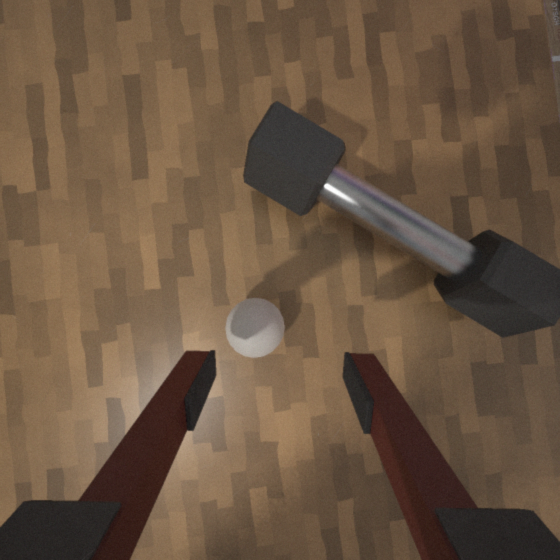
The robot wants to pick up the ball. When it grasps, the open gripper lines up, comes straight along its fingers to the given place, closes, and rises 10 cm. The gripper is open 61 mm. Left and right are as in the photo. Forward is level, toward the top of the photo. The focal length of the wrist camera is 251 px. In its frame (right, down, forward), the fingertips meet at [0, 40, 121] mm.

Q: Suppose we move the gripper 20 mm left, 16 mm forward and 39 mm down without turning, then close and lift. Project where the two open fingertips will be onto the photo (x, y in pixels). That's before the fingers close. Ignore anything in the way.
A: [201, 318] and [296, 320]

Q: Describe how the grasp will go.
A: It's held firmly, and lifts cleanly.

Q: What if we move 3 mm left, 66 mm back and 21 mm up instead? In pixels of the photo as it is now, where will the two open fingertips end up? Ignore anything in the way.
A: [194, 547] and [350, 550]

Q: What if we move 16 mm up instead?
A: [206, 374] and [352, 376]

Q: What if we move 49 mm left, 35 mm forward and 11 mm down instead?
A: [129, 289] and [244, 291]

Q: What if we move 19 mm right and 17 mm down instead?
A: [257, 352] and [369, 354]

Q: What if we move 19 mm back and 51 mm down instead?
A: [235, 367] and [324, 368]

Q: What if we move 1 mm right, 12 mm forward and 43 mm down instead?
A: [234, 322] and [327, 324]
